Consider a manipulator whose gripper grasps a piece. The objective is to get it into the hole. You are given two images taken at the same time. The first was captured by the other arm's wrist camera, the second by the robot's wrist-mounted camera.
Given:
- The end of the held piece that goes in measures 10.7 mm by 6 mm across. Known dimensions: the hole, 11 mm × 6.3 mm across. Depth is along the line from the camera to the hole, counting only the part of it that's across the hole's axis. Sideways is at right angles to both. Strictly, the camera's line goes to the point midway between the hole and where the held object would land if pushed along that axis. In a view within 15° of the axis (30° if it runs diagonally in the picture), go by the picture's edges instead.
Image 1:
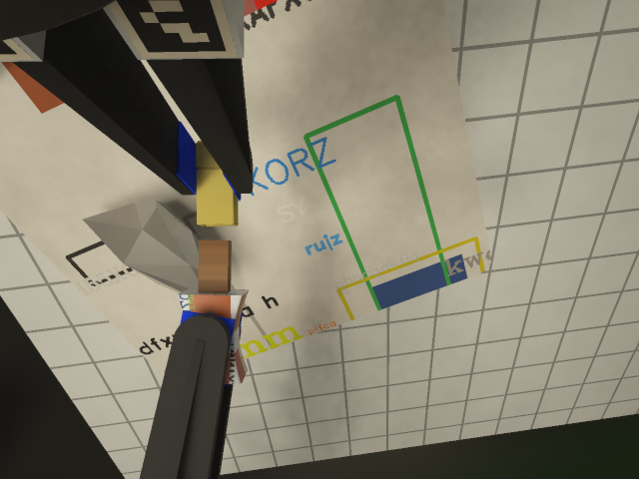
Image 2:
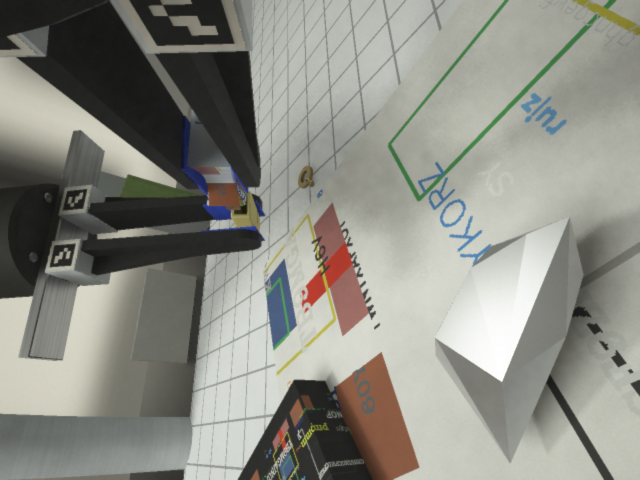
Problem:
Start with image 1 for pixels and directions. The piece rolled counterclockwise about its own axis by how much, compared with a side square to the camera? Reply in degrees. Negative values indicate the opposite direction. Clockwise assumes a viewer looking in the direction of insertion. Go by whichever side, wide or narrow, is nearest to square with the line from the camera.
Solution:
13
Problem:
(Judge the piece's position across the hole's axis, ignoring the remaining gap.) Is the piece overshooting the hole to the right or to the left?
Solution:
left
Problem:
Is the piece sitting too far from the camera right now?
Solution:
No
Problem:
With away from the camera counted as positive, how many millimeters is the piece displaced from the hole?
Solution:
-1.8 mm
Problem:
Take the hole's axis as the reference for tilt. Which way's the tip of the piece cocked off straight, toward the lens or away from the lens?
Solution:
Toward
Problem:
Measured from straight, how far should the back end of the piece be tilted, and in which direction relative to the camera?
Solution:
4°, toward the camera
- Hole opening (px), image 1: x=218, y=225
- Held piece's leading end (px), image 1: x=215, y=240
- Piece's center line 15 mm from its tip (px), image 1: x=214, y=280
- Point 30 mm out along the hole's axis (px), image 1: x=219, y=304
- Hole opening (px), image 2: x=241, y=204
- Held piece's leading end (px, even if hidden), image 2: x=234, y=199
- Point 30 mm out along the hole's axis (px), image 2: x=227, y=170
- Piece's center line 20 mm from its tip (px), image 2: x=227, y=179
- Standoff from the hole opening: 5.8 mm
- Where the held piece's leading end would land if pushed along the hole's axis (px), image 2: x=236, y=205
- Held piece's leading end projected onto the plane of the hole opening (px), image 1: x=215, y=224
